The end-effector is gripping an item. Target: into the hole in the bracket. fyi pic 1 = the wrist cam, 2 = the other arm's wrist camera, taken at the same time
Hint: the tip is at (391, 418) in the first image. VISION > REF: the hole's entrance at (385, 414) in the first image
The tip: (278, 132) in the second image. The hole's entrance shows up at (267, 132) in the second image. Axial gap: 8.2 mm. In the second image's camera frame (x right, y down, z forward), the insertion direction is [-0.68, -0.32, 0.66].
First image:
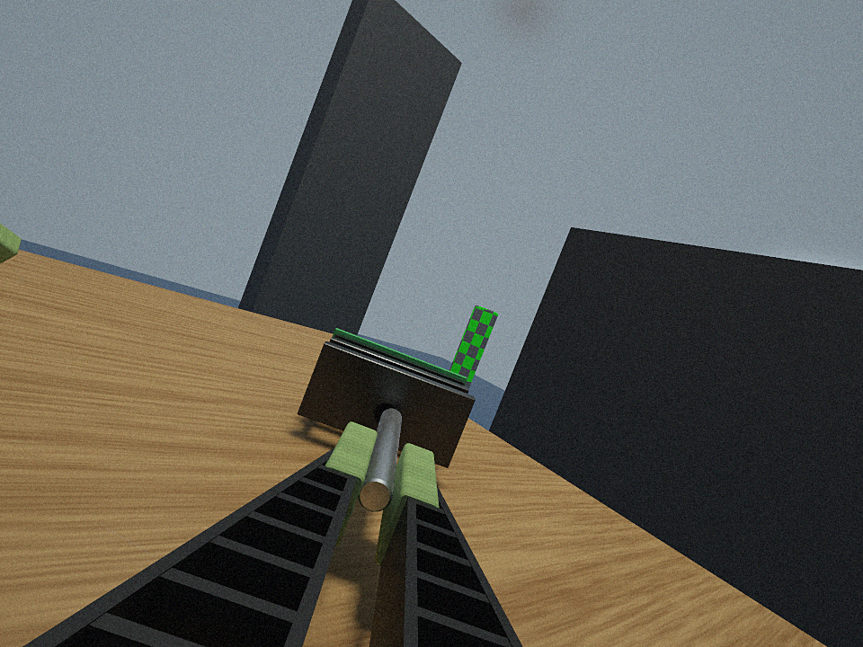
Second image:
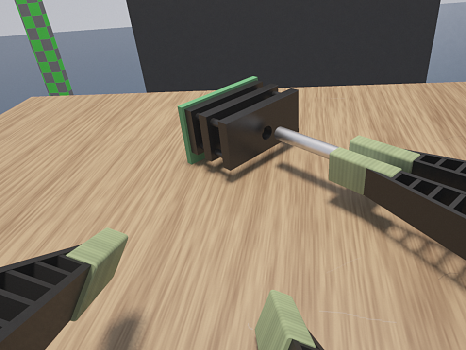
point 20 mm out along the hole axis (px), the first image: (383, 427)
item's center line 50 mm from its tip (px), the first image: (382, 460)
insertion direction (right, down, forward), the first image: [-0.07, -0.08, 0.99]
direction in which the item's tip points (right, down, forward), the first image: [-0.03, -0.06, 1.00]
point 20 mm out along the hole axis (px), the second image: (289, 140)
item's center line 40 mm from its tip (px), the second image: (326, 150)
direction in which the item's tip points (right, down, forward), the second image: [-0.65, -0.34, 0.68]
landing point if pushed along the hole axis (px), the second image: (269, 129)
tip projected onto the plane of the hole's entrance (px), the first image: (391, 413)
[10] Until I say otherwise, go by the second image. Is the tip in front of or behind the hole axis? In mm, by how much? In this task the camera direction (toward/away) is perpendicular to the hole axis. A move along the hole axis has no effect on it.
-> behind, 1.4 mm
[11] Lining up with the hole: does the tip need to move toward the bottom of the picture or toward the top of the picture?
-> down
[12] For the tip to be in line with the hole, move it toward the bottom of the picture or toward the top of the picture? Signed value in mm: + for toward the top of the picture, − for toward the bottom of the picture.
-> -2.5
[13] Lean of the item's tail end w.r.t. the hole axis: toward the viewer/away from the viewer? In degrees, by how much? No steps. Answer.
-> toward, 2°
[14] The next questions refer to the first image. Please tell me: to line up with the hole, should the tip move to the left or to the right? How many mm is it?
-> left, 2.8 mm
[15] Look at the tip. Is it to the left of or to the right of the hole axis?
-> right
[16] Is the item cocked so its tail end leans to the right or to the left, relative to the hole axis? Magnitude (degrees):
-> left, 2°
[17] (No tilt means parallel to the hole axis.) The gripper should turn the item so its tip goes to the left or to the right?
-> So the tip goes to the left.
